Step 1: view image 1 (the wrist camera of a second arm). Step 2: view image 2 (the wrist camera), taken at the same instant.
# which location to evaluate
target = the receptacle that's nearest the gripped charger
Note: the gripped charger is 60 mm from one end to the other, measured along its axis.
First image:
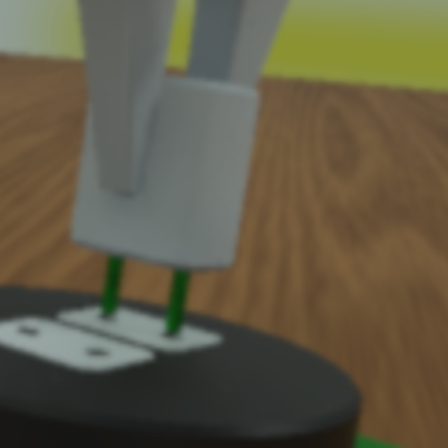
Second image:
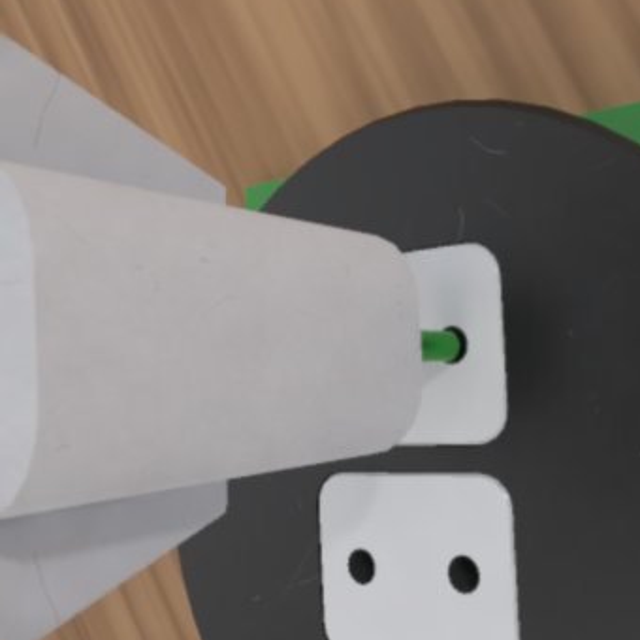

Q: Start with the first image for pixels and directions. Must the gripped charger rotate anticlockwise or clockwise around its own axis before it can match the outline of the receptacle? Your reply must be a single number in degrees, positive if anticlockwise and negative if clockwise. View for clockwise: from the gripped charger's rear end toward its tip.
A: 0

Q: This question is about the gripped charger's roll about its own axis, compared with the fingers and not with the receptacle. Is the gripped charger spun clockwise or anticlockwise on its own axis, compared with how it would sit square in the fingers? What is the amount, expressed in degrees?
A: Anticlockwise, 4°

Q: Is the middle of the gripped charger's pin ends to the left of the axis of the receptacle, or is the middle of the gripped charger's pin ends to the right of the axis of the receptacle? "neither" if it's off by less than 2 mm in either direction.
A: neither

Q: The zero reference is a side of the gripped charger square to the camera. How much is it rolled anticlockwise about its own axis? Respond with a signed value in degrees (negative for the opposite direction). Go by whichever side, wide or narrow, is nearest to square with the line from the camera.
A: -30
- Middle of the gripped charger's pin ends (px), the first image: (139, 322)
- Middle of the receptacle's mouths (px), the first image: (138, 326)
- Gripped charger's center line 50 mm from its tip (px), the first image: (170, 120)
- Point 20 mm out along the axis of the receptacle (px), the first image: (150, 247)
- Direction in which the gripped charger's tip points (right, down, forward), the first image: [-0.14, 0.98, 0.12]
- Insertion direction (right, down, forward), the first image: [-0.14, 0.98, 0.13]
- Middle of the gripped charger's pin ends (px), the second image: (396, 350)
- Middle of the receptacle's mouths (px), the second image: (399, 349)
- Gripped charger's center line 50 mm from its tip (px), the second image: (14, 349)
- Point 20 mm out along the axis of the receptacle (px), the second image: (293, 349)
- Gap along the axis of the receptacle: 1 mm
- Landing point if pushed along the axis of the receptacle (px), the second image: (400, 350)
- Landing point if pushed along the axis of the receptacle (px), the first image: (139, 327)
